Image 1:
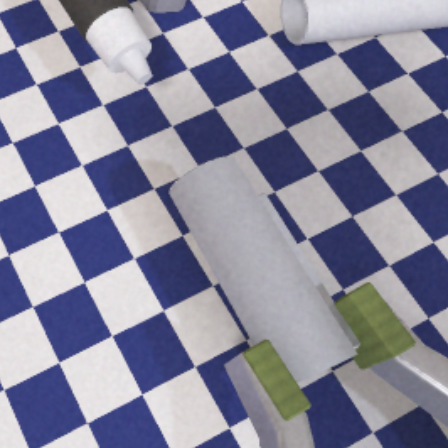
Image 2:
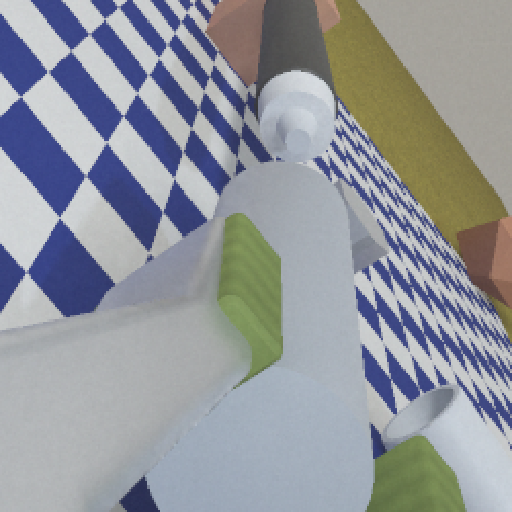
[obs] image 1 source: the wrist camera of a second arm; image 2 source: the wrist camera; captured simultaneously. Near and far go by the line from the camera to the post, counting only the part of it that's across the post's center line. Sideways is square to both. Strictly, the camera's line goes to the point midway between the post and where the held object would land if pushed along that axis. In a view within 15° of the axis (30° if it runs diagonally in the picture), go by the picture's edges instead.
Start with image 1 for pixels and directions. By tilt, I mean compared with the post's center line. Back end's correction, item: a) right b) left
a

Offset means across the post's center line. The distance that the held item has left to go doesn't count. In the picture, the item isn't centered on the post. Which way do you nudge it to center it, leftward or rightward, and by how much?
Rightward, 1.7 mm

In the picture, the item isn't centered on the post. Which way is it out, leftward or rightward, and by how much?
Leftward, 1.7 mm

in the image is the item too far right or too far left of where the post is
too far left

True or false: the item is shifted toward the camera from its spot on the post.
False
